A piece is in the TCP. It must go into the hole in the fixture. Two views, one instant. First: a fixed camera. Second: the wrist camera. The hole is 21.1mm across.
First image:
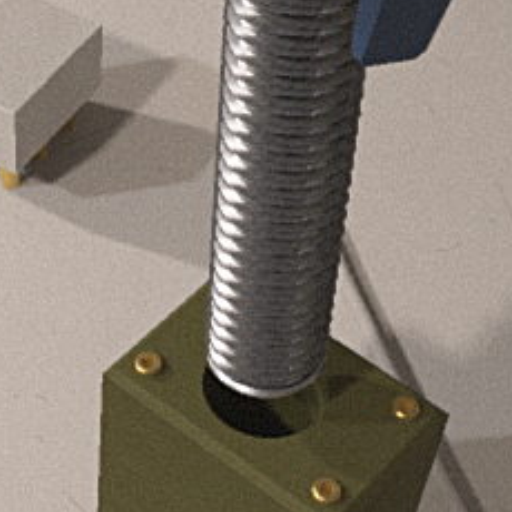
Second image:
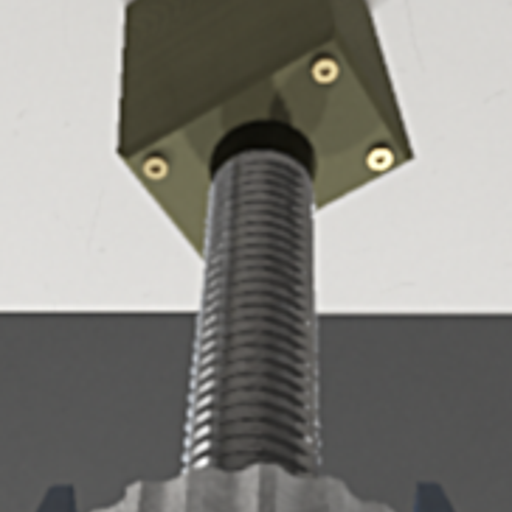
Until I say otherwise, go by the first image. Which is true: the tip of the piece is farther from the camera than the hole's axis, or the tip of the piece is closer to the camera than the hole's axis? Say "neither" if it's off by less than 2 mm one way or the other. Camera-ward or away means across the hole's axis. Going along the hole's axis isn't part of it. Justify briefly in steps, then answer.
The first image: tip at (265, 354), hole at (265, 386)
The second image: tip at (262, 193), hole at (263, 167)
Let g be the gap along the axis, d the offset away from the first image's camera, and s the offset to the right in the first image
s ≈ -0.9 mm
In the first image it looks 5.0 mm out along the axis: 0.6 g + 0.8 d = 5.0
In the second image it looks 4.7 mm out along the axis: 0.52 g - 0.48 d - 0.7 s = 4.7
Solving: g = 8.0 mm, d = 0.2 mm
=> neither
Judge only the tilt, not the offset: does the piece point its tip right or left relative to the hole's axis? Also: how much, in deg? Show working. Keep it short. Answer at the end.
Tip at (265, 354)
50 mm back along its center line: (288, 114)
If it were straight, that would be at (302, 133)
The difference has a component of 17.0 px left
At about 7.25 px/mm, that's 17.0 / 7.25 = 2.3 mm
Its tail end leans asin(2.3 / 50) = 3° that way, so its tip points right
=> 3° right
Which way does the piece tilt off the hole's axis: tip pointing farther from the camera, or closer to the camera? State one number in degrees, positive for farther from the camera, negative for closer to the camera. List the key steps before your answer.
Tip at (265, 354)
50 mm back along its center line: (288, 114)
If it were straight, that would be at (302, 133)
The difference has a component of 17.3 px farther from the camera
At about 4.99 px/mm, that's 17.3 / 4.99 = 3.5 mm
Its tail end leans asin(3.5 / 50) = 4° that way, so its tip points closer to the camera
=> -4
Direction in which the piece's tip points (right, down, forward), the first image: [0.01, 0.69, 0.72]
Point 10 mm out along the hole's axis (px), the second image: (266, 195)
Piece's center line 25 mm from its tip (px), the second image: (259, 272)
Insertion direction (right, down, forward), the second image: [-0.06, -0.68, 0.73]
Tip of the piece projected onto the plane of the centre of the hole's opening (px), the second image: (260, 170)
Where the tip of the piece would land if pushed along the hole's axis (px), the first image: (260, 384)
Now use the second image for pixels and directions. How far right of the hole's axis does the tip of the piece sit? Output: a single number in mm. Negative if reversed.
-0.7
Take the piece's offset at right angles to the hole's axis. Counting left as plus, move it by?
-0.7 mm
